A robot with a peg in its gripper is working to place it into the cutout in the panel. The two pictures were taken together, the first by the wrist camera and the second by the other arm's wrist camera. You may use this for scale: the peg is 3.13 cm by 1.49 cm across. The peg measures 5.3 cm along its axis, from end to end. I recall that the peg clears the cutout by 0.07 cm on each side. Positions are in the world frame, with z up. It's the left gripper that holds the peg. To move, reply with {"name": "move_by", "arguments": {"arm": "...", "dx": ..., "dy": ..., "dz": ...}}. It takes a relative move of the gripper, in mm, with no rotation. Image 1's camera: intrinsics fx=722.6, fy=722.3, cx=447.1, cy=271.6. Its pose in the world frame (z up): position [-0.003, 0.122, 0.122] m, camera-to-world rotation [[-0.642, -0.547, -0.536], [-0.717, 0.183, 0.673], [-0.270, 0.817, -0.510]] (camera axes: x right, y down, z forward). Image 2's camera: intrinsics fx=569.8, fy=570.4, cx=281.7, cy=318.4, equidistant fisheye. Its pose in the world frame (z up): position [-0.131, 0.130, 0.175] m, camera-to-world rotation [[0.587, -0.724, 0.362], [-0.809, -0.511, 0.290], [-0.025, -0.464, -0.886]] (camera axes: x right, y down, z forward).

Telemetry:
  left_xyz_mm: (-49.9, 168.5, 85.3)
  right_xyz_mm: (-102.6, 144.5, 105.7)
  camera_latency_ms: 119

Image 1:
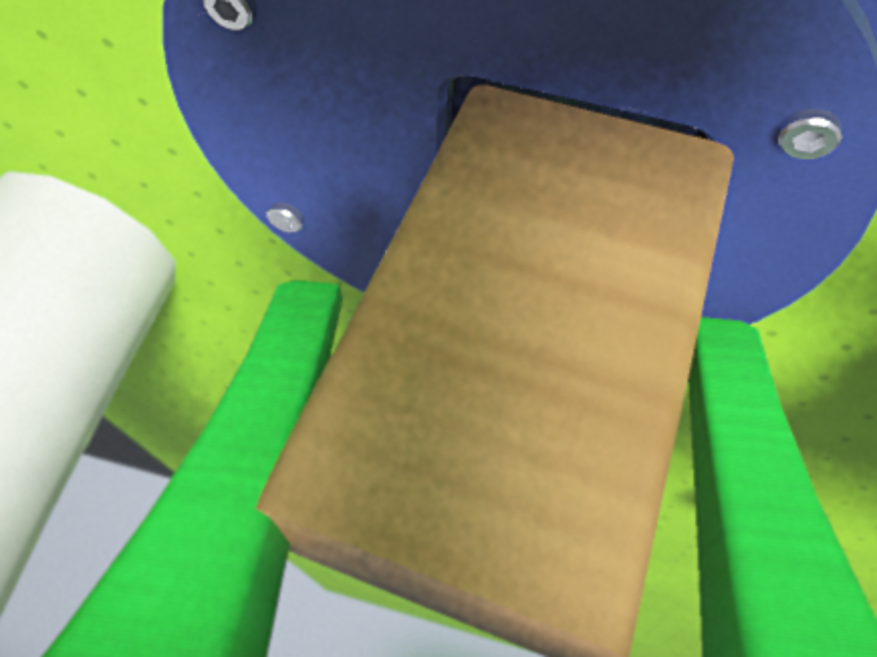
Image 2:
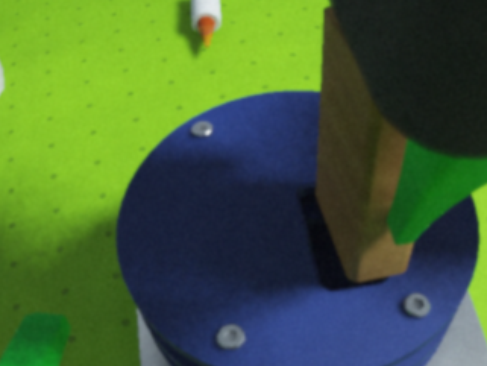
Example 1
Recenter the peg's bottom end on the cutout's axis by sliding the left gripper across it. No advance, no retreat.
{"name": "move_by", "arguments": {"arm": "left", "dx": -0.7, "dy": 4.6, "dz": 0.0}}
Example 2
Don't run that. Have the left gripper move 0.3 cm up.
{"name": "move_by", "arguments": {"arm": "left", "dx": 0.0, "dy": 0.0, "dz": 3.0}}
